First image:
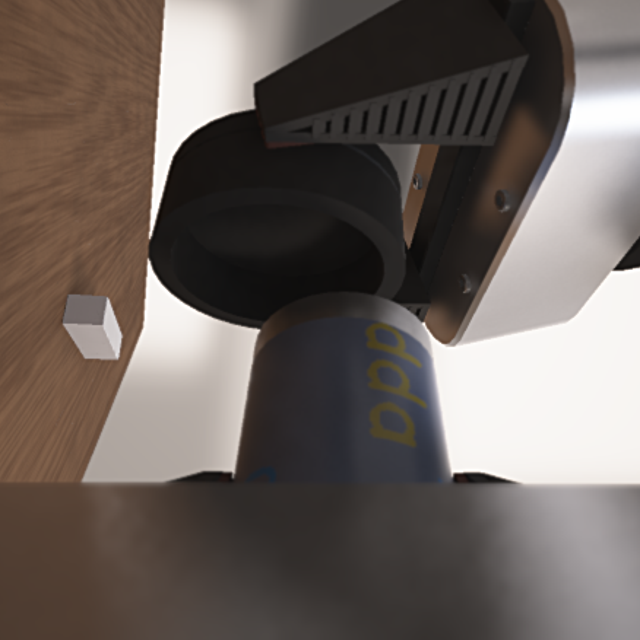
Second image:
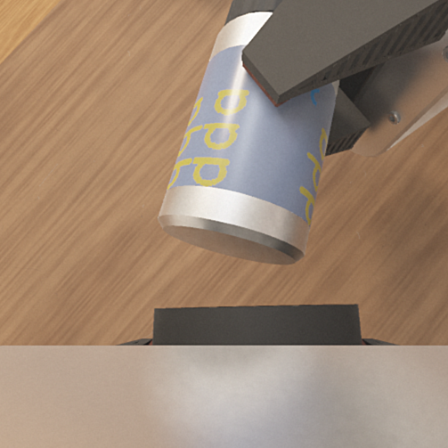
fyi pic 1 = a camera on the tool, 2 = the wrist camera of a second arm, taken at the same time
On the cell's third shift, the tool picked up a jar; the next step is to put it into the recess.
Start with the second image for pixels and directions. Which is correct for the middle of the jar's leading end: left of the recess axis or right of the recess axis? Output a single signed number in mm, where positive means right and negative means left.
-7.4
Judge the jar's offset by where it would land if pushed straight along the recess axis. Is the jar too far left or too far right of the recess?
left
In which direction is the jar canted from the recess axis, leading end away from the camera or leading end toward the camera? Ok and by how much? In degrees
0°
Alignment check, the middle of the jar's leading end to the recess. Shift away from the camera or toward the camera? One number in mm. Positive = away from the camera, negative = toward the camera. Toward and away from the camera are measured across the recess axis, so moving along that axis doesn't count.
15.5
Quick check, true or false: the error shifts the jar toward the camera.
True
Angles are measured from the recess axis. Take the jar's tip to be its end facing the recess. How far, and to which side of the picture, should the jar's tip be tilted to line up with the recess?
15° to the right
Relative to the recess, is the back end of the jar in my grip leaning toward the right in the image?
Yes
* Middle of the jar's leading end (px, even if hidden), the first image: (343, 348)
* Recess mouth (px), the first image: (279, 272)
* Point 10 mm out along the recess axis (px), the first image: (275, 309)
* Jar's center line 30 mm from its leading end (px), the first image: (343, 471)
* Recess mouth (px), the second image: (256, 306)
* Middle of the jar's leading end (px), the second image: (229, 247)
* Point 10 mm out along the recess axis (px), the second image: (255, 272)
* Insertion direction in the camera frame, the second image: [0.02, 0.96, -0.27]
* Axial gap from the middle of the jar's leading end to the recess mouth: 15.3 mm
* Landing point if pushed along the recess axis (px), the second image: (229, 306)
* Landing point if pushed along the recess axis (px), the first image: (344, 291)
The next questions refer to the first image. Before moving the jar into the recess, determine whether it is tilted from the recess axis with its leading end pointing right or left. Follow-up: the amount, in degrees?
0°
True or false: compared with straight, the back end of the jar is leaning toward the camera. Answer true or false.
true
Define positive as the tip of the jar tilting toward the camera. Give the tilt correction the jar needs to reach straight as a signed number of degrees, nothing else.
15
